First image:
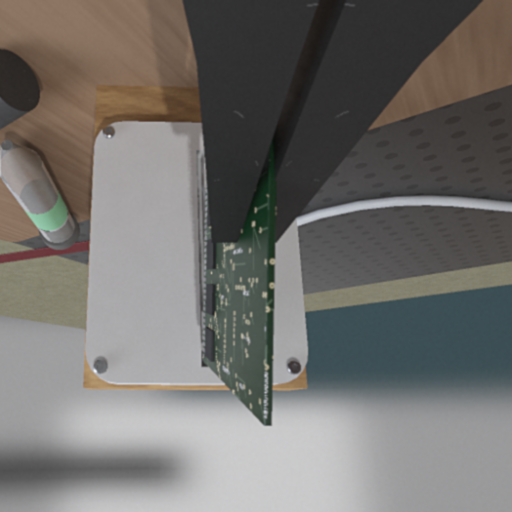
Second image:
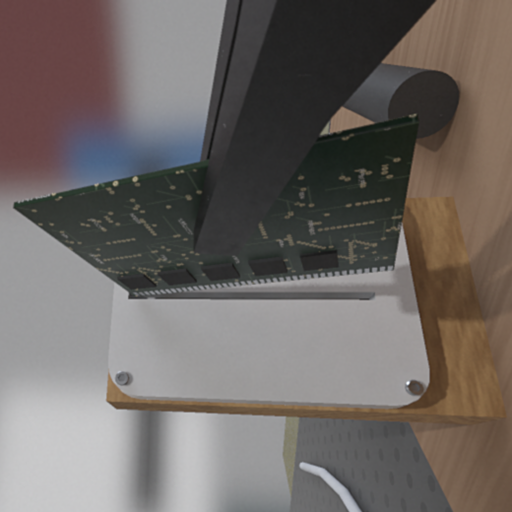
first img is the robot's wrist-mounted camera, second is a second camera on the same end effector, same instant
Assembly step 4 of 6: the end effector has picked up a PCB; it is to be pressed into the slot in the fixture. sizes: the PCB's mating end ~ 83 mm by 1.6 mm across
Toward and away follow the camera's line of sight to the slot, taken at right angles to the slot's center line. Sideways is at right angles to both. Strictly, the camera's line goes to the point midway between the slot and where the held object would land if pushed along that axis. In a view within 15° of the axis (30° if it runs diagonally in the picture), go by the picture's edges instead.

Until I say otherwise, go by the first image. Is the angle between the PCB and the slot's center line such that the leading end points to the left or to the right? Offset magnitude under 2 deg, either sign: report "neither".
left

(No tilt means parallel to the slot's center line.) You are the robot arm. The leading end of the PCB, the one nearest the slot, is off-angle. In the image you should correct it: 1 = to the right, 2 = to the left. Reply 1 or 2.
1

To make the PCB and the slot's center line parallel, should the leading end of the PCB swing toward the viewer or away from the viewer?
toward

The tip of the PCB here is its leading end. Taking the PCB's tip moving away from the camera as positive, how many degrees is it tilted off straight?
14°

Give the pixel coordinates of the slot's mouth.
(202, 251)

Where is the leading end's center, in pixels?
(206, 240)

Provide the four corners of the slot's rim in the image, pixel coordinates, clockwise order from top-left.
(196, 151), (203, 151), (209, 365), (201, 365)

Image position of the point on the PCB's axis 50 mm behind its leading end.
(245, 223)

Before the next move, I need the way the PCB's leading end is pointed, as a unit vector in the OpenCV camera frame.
[-0.08, -0.01, 1.00]

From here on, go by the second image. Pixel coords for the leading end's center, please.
(249, 282)

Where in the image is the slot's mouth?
(246, 295)

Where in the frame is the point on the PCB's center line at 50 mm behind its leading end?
(206, 213)

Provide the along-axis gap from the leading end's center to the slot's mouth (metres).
0.0116 m

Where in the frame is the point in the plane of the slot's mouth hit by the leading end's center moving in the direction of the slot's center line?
(246, 295)

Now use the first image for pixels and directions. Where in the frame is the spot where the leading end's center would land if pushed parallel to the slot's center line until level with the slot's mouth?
(202, 251)

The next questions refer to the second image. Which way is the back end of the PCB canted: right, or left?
It's canted left.

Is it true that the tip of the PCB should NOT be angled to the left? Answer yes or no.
no
